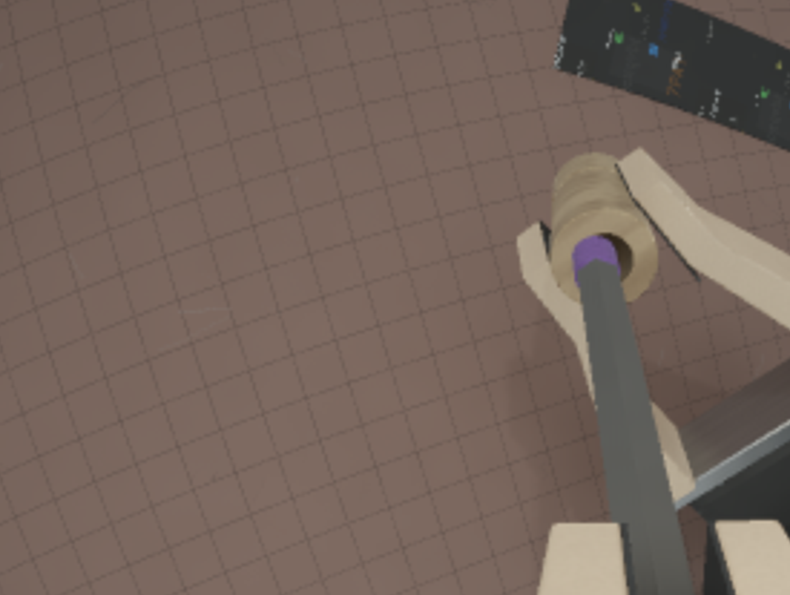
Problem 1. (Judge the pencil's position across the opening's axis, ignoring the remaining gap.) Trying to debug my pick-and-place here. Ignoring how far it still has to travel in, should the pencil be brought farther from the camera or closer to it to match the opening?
Farther
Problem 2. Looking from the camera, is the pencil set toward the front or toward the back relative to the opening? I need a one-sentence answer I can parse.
It is set toward the front.
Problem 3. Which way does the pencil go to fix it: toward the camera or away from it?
Away from the camera, 1.7 mm.
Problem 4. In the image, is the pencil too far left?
Yes
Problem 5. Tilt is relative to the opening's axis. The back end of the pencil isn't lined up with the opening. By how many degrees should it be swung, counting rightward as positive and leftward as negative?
-2°
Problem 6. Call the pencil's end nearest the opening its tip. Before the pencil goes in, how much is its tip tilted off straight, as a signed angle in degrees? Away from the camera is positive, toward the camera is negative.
-3°
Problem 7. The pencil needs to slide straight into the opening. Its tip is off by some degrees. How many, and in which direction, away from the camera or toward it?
3 degrees, toward the camera.
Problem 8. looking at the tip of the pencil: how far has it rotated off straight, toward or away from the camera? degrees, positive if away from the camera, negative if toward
-3°
